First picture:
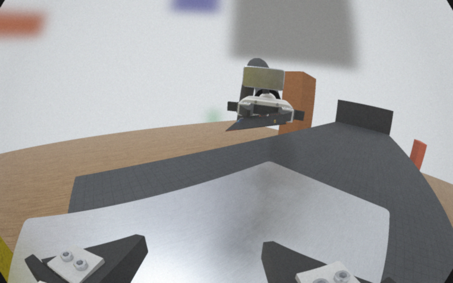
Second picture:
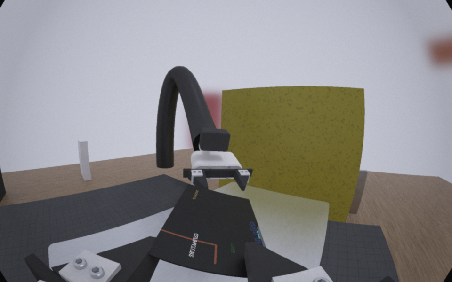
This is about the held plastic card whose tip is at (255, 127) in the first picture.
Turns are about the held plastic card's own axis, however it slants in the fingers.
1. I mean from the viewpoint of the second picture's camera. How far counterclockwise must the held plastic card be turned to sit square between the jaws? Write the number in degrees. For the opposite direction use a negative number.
15

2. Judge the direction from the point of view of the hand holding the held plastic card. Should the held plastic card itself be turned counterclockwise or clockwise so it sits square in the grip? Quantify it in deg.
Counterclockwise, 15°

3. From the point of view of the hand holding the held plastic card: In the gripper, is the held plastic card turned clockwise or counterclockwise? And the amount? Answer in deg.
Clockwise, 15°

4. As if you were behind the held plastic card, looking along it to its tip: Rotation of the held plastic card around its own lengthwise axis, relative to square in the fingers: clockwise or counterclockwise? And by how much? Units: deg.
Clockwise, 15°
